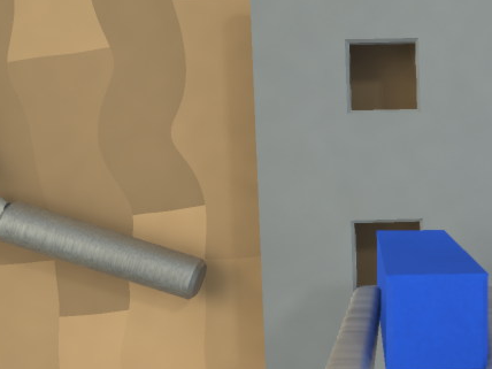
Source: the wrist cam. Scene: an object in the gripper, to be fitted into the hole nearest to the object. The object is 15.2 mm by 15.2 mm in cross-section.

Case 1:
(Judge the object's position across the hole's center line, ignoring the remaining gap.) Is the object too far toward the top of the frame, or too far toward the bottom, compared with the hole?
Too far toward the top

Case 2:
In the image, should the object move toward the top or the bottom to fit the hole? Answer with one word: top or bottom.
bottom

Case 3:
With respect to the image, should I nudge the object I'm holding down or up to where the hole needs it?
down

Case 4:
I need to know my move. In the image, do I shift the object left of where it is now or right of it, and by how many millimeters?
Left of it, 5.7 mm

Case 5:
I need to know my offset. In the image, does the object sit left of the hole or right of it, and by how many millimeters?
Right of it, 5.7 mm

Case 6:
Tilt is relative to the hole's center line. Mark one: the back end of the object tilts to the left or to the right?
right

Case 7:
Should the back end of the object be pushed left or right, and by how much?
Left, 4°

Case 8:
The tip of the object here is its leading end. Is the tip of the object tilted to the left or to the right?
The tip is tilted to the left.
